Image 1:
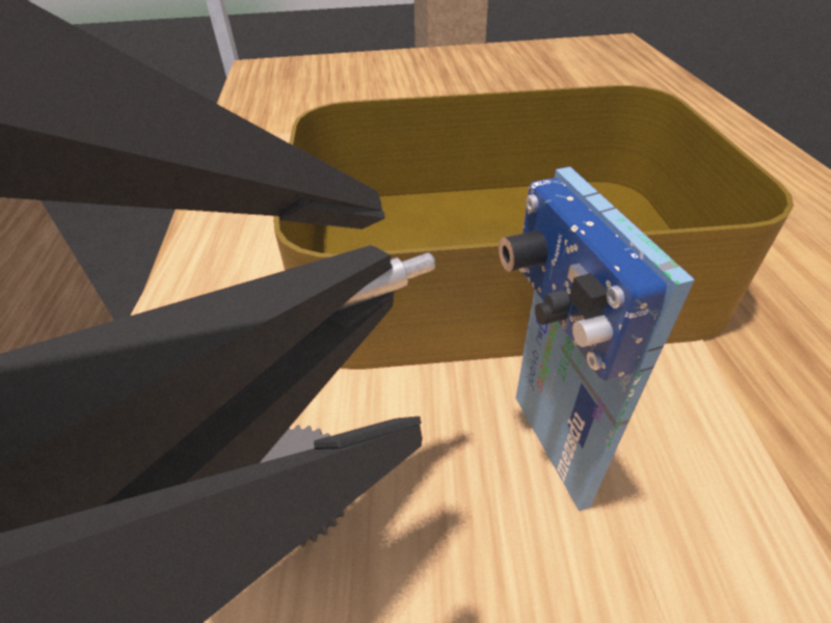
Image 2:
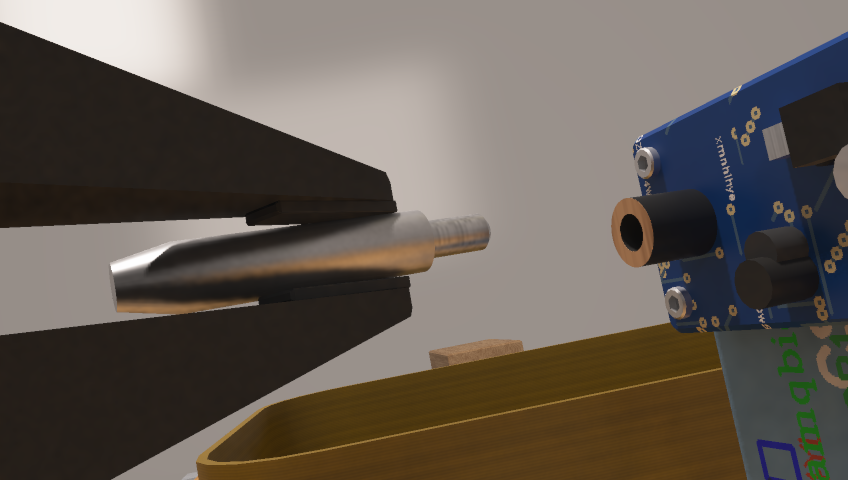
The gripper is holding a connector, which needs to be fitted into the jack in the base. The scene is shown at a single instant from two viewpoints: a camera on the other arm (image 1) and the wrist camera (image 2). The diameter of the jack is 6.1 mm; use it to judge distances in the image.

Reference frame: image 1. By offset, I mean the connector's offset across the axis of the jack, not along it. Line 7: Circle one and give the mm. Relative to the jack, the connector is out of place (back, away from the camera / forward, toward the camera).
Forward, toward the camera, 2.4 mm
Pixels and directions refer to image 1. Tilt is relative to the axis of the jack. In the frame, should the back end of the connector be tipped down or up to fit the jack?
up
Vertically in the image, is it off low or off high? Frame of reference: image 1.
High
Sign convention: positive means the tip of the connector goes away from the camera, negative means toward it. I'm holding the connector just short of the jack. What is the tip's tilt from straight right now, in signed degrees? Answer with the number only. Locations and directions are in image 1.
7
